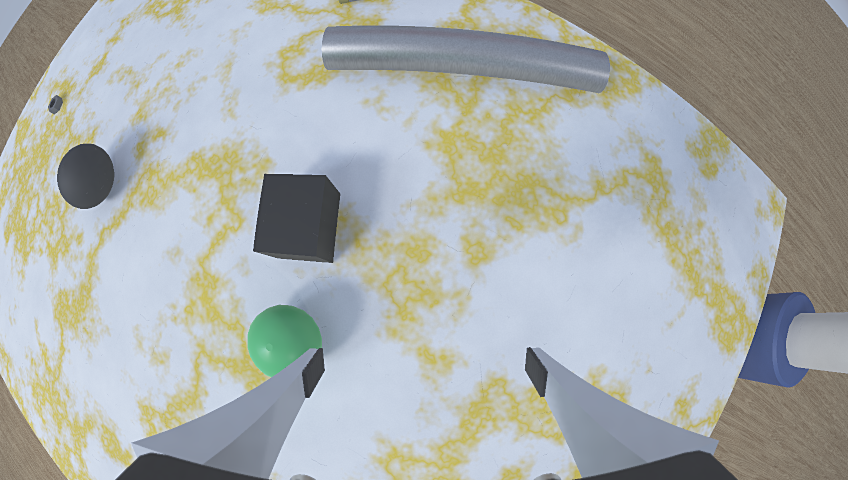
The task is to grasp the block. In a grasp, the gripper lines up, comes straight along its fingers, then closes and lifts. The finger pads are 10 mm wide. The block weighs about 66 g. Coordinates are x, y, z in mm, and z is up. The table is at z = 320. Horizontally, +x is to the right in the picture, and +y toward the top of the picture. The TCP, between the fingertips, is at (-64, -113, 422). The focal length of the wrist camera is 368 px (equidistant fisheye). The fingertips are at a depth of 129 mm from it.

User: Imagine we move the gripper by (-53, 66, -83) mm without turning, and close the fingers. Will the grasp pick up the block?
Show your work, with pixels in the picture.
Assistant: Open fingertips: (281, 227) and (399, 226)
Their height above the table: 19 mm
Way in: a finger hits the block at (266, 238).
Answer: No

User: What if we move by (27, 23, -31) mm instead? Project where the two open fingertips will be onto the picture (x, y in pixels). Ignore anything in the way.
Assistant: (401, 299) and (562, 296)

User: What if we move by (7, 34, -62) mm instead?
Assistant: (367, 278) and (506, 277)

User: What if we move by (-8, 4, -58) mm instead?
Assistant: (338, 334) and (481, 334)

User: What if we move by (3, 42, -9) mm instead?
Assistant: (337, 252) and (524, 251)
